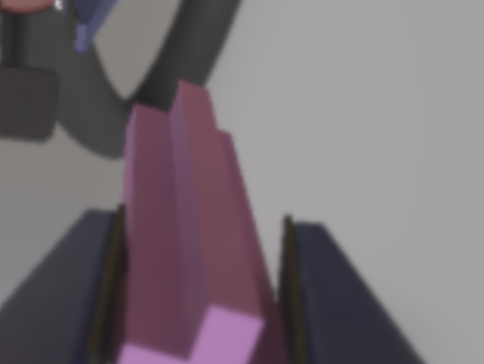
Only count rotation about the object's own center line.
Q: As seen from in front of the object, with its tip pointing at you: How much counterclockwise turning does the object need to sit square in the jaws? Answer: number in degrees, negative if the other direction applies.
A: -16

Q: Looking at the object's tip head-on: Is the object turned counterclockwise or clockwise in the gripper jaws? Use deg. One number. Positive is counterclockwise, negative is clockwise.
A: 16

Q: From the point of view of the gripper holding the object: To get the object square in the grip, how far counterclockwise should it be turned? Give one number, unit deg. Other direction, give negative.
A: 16

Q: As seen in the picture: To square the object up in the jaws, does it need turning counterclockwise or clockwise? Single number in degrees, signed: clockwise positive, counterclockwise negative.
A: -16
